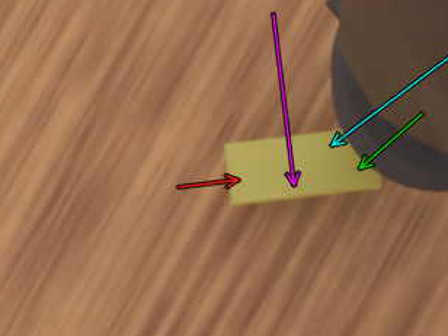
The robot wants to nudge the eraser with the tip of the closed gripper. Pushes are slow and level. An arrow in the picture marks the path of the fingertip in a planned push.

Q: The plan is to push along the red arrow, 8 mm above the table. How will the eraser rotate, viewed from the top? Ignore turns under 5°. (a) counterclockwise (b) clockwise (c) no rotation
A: c
